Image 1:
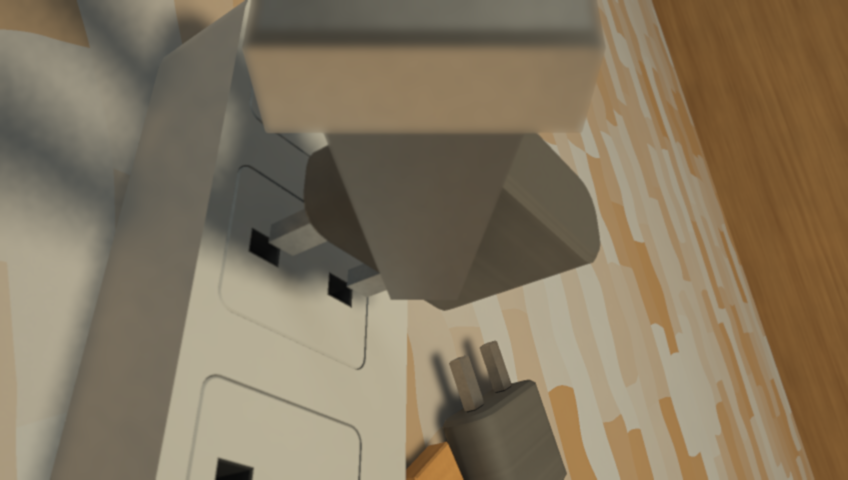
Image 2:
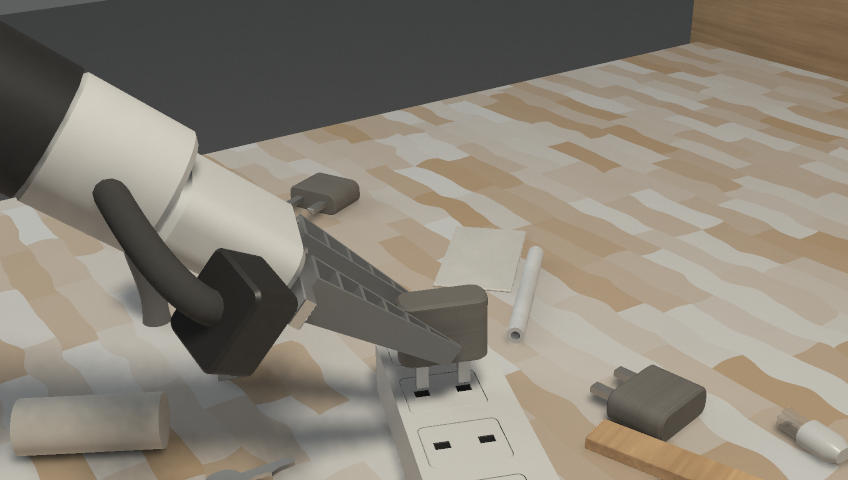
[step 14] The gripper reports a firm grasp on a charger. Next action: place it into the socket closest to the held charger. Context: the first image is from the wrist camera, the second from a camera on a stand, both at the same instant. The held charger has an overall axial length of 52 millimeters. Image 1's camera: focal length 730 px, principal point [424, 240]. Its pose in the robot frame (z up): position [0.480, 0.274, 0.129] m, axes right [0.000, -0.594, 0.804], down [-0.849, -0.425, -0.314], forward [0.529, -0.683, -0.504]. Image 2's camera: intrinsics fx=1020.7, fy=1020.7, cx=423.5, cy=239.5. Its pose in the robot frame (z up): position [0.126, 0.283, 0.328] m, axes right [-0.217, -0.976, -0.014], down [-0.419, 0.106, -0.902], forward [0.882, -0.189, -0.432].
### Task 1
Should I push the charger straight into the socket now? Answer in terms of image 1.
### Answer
Yes. It's lined up and straight, so guide it straight in.
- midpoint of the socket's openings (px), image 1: [304, 270]
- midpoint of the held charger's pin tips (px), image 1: [319, 263]
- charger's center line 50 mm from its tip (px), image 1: [535, 174]
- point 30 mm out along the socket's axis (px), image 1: [421, 222]
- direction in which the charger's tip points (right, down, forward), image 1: [-0.80, 0.32, 0.51]
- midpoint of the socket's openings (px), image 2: [443, 390]
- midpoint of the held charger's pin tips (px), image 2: [442, 383]
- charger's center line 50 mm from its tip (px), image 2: [441, 298]
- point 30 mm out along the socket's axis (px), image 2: [442, 340]
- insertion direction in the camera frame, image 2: [0.01, 0.90, 0.43]
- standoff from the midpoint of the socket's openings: 0.004 m
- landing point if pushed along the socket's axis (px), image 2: [443, 390]
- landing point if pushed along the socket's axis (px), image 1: [304, 270]
